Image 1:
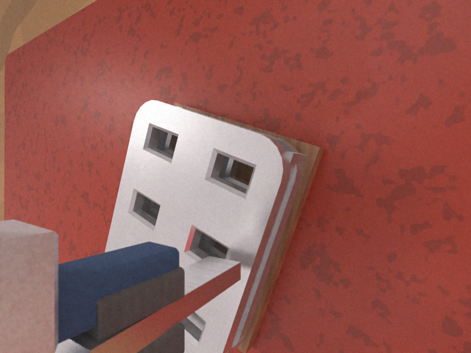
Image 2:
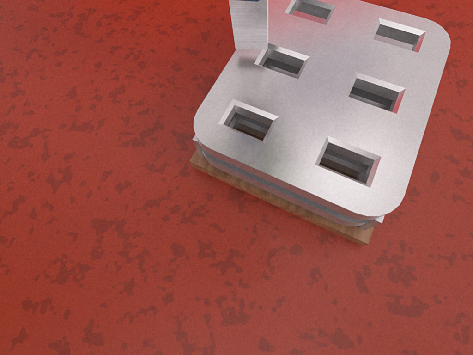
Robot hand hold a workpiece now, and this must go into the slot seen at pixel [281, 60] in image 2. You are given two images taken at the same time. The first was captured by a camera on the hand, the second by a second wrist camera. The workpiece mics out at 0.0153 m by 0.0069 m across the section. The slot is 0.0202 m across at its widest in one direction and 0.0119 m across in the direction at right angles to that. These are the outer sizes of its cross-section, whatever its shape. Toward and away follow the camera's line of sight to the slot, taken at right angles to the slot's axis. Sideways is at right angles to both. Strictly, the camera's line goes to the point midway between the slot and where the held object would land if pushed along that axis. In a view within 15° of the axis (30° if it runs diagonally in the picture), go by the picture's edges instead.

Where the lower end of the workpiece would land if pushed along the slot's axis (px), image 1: (233, 262)
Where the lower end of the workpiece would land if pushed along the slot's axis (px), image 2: (252, 54)
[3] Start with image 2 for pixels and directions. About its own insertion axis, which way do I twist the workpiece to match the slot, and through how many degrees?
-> Clockwise, through 20 degrees.
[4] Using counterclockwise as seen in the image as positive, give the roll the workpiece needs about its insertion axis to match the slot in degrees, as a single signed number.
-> -20
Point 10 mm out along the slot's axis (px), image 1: (190, 256)
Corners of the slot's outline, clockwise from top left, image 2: (268, 45), (305, 58), (296, 75), (258, 62)
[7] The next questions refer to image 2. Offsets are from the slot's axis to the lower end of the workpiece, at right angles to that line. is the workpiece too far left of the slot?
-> yes
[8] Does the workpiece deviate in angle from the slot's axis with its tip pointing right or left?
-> Right
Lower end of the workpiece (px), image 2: (251, 43)
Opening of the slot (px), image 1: (205, 250)
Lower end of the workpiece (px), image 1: (224, 267)
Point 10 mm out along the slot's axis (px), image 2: (284, 44)
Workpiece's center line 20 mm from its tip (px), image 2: (249, 5)
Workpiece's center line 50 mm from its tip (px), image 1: (117, 327)
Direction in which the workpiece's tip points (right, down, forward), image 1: [0.50, 0.00, 0.86]
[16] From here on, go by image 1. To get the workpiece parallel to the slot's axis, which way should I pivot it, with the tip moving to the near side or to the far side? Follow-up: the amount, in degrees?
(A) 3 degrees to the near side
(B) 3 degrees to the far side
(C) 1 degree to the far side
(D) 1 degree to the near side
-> A
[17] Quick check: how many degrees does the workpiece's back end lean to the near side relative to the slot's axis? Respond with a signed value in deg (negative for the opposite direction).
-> 3
